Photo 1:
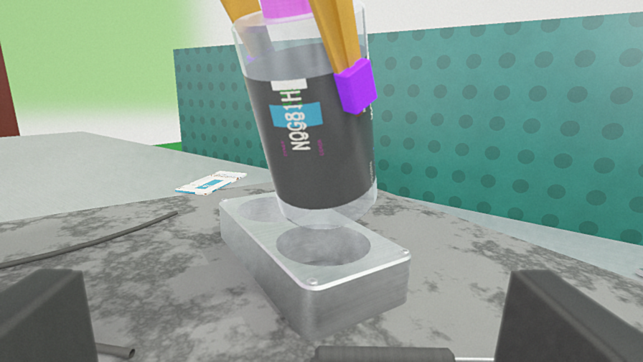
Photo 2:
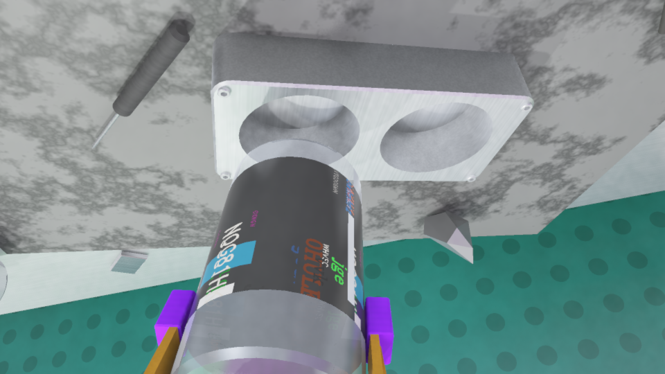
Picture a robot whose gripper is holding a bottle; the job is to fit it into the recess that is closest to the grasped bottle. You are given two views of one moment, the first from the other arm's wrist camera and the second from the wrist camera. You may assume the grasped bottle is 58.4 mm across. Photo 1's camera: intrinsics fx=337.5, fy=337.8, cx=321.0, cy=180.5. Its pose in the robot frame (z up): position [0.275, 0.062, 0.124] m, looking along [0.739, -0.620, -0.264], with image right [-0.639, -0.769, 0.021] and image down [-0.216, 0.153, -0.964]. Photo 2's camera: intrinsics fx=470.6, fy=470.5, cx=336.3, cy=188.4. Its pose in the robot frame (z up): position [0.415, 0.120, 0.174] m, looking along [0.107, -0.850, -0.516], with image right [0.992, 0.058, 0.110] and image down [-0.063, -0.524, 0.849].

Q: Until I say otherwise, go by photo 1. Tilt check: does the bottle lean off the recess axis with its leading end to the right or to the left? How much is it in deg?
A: right, 9°
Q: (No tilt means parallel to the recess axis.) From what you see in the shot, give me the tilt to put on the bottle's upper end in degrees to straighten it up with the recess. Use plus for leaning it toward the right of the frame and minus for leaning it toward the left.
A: 9°
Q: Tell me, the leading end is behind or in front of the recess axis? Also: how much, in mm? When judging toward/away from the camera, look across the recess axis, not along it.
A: in front, 2.4 mm
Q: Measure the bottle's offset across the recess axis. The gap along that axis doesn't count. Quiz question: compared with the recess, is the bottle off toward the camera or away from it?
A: Toward it
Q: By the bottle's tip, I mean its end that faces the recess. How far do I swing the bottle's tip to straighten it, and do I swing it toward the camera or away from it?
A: 19°, toward the camera
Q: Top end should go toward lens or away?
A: away
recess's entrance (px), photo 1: (323, 242)
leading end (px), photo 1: (328, 197)
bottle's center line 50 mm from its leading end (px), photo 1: (315, 121)
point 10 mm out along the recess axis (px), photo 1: (323, 227)
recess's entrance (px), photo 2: (300, 137)
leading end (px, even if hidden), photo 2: (297, 189)
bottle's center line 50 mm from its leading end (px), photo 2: (286, 273)
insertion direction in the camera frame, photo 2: [-0.11, -0.85, 0.52]
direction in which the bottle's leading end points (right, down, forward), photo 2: [0.02, -0.63, 0.78]
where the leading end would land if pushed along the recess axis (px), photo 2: (293, 137)
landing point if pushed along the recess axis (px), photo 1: (326, 244)
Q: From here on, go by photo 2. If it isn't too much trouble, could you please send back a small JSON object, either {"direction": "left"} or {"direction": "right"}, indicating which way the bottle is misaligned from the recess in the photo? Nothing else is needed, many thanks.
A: {"direction": "left"}
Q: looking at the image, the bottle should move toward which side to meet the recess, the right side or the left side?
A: the right side
